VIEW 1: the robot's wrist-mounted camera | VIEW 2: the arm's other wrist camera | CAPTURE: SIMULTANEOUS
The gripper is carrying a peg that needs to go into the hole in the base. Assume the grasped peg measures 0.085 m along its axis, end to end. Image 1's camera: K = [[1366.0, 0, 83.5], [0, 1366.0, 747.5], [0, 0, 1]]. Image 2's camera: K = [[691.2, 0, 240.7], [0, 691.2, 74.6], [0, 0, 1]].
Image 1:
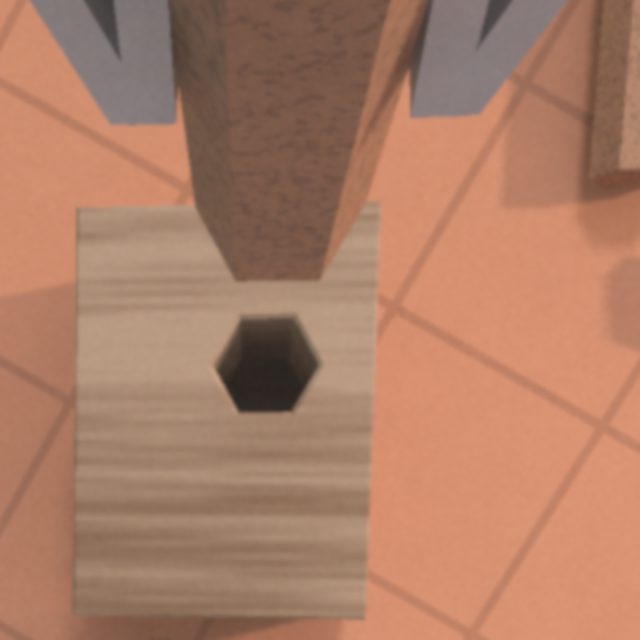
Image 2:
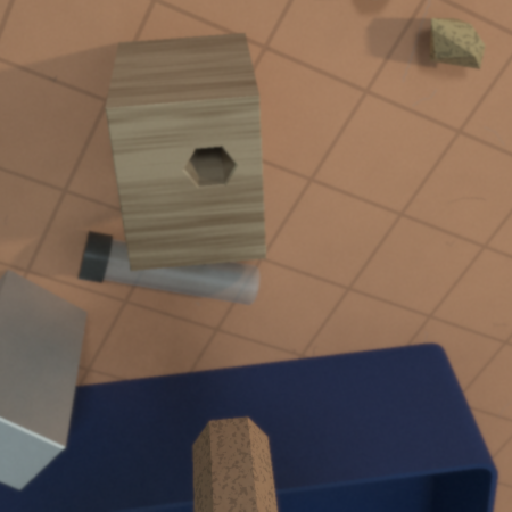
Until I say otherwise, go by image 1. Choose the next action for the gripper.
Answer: It's lined up and straight, so push it straight in.
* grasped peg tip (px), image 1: (279,205)
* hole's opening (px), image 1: (266,365)
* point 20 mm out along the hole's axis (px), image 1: (267,342)
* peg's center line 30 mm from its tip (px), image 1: (292,67)
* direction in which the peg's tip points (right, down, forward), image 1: [0.12, -0.13, 0.99]
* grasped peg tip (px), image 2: (230,441)
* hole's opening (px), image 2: (210,167)
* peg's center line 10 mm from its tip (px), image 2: (234,496)
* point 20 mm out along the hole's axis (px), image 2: (213,208)
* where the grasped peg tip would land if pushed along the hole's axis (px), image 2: (210,167)
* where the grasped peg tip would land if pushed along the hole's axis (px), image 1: (266,365)
